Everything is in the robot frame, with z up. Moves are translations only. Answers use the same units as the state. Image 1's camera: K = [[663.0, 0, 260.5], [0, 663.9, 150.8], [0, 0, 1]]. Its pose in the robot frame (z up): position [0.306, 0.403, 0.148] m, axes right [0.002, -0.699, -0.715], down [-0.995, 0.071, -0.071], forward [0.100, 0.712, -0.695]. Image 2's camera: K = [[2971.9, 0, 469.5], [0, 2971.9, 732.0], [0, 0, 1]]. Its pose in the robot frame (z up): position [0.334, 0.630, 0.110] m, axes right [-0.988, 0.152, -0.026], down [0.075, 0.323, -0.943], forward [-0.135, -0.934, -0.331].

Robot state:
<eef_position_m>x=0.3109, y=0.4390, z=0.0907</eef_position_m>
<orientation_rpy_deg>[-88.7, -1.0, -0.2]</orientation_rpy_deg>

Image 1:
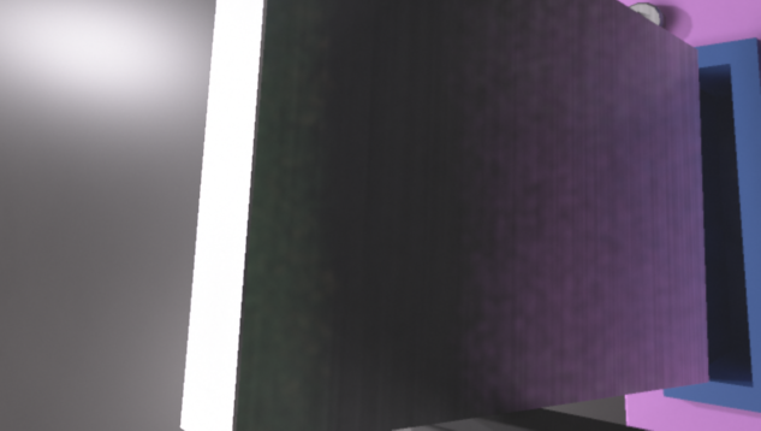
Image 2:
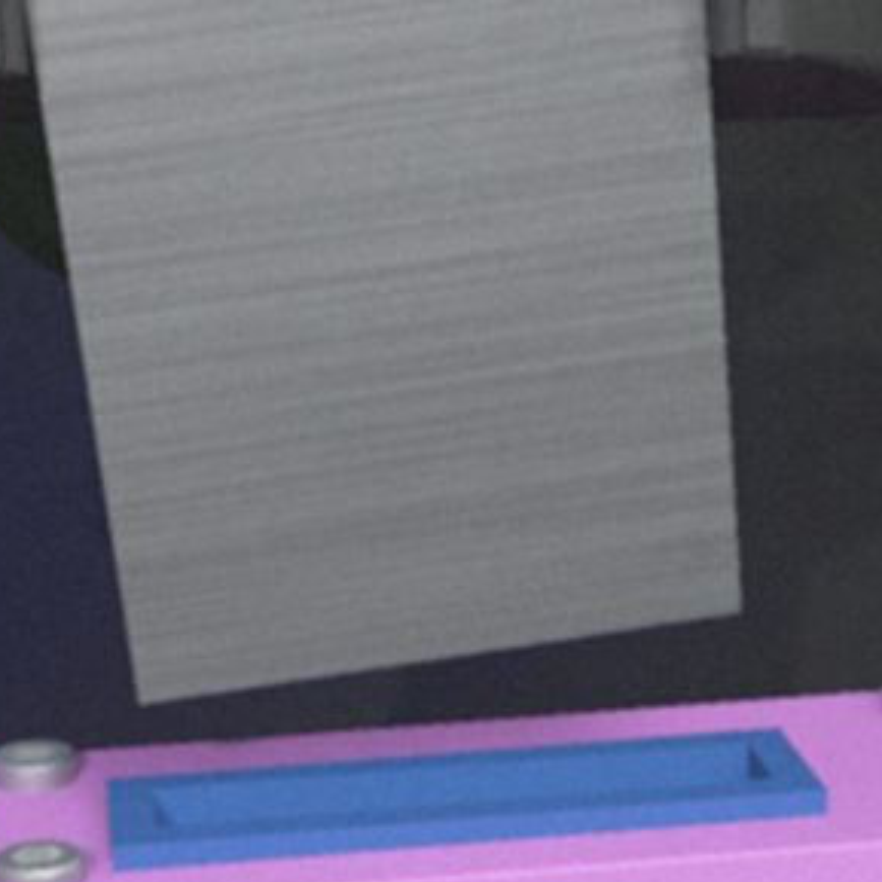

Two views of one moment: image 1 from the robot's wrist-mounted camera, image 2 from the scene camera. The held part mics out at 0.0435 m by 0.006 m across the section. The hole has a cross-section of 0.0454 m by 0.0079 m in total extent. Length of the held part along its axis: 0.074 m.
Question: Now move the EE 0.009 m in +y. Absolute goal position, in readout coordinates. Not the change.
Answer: x=0.3109, y=0.4480, z=0.0907

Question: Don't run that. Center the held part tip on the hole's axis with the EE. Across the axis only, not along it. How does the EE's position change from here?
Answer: x=-0.0016, y=-0.0010, z=0.0000
